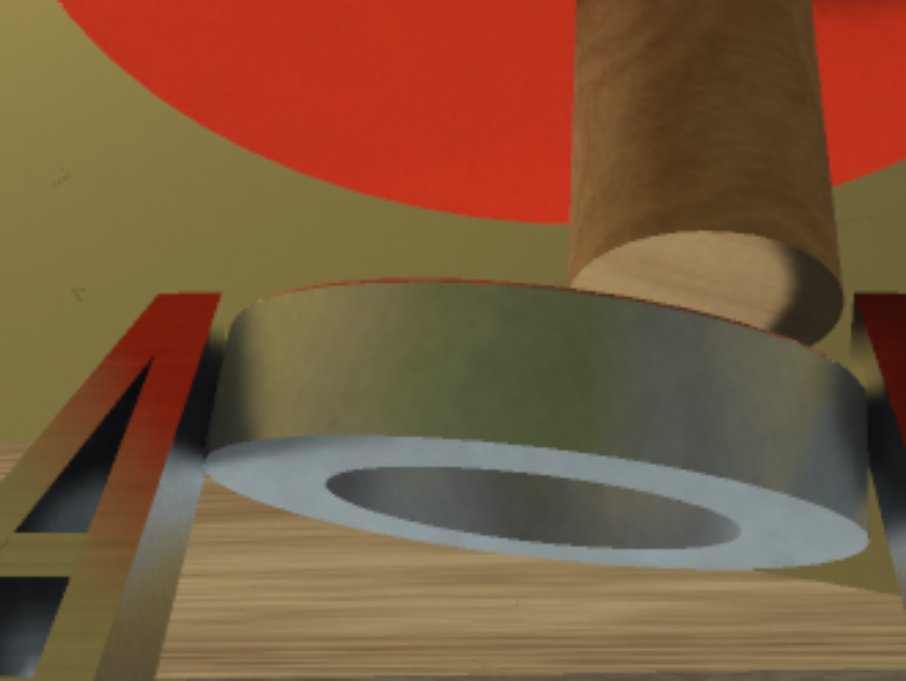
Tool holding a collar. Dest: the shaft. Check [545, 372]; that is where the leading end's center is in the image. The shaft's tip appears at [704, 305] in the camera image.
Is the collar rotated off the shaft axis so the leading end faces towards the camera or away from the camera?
towards

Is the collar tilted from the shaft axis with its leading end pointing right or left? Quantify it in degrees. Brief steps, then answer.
Leading end at [545, 372]
10 mm back along its center line: [530, 524]
If it were straight, that would be at [540, 514]
The difference has a component of 11.2 px left
At about 14.74 px/mm, that's 11.2 / 14.74 = 0.8 mm
Its rear end leans asin(0.8 / 10) = 5° that way, so its leading end points right
=> right, 5 degrees
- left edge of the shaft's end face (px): [567, 303]
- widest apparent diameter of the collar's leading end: 637 px
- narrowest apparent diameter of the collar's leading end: 152 px
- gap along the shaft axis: 5.7 mm
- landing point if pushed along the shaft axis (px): [548, 299]
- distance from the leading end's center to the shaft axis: 11.6 mm
